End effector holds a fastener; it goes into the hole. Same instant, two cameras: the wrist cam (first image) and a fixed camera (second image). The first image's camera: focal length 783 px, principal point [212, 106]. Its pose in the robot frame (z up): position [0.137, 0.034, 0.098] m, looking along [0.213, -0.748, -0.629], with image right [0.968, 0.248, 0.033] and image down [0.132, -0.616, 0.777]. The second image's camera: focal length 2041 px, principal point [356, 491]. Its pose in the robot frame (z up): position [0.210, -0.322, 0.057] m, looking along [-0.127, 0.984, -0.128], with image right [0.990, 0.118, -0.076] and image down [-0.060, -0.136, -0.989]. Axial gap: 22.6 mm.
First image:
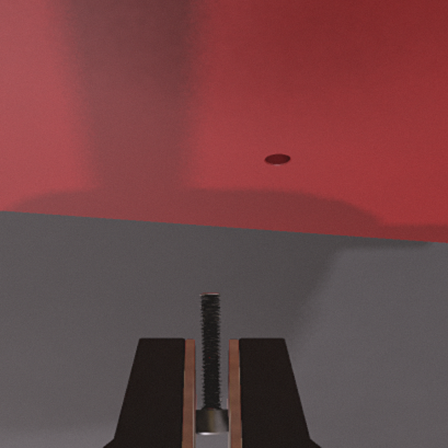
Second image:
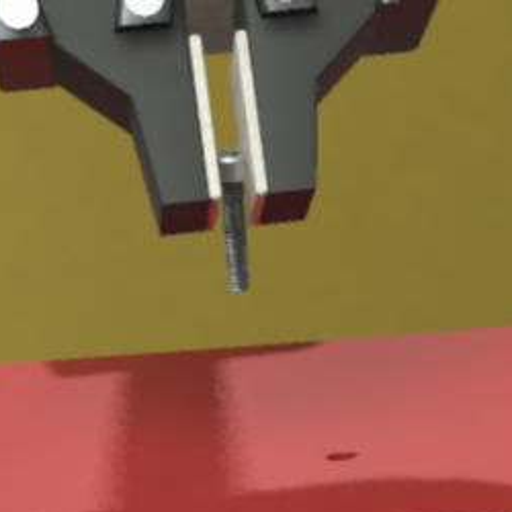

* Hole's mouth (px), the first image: [277, 159]
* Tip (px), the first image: [210, 293]
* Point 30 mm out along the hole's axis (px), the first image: [286, 355]
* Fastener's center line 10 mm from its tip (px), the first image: [211, 370]
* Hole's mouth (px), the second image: [341, 456]
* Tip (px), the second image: [239, 288]
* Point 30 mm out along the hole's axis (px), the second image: [320, 227]
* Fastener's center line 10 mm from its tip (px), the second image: [234, 214]
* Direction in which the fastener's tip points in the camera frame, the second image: [0.04, 0.89, 0.46]
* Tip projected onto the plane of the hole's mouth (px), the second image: [256, 457]
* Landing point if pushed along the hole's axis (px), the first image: [210, 147]
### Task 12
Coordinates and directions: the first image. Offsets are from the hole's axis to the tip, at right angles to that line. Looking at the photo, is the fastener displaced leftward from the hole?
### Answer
Yes
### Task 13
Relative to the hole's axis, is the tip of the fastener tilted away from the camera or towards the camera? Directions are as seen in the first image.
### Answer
Towards
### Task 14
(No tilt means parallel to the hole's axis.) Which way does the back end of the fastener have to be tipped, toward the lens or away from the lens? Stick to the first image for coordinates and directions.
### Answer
Toward the lens
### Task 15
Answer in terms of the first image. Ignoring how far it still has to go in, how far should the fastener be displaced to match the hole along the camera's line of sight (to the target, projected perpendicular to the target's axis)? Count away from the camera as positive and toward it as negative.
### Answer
+4.9 mm
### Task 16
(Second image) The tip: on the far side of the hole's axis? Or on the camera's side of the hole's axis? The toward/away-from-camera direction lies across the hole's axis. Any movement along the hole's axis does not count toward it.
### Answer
Far side
